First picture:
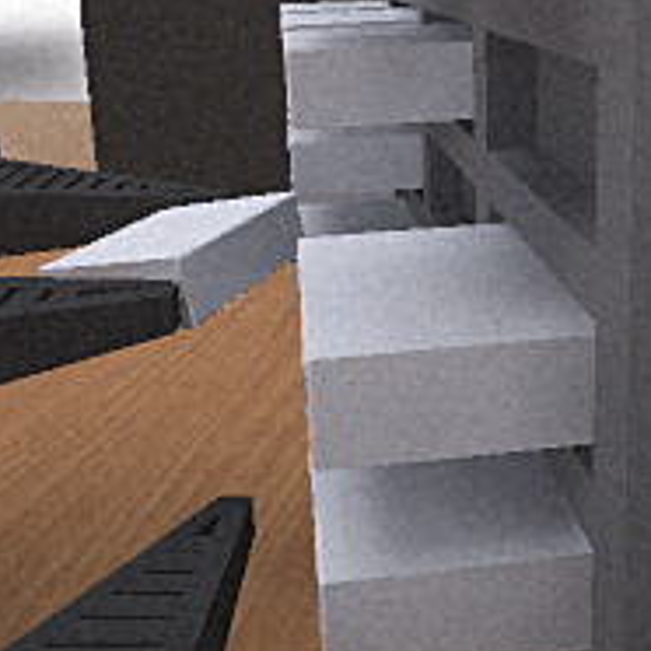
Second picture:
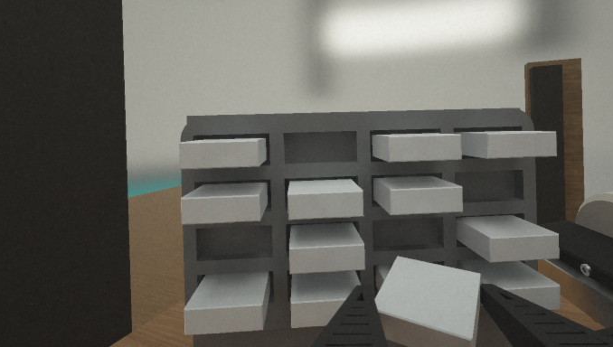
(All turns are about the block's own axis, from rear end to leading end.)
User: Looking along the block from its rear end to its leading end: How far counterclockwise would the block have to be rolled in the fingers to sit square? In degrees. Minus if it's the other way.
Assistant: -5.3
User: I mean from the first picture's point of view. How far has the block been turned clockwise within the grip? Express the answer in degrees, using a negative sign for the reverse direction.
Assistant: 5.3
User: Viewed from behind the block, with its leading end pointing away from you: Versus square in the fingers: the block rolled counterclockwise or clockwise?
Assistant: counterclockwise
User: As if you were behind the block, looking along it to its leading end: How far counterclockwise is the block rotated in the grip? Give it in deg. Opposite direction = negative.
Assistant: 5.3
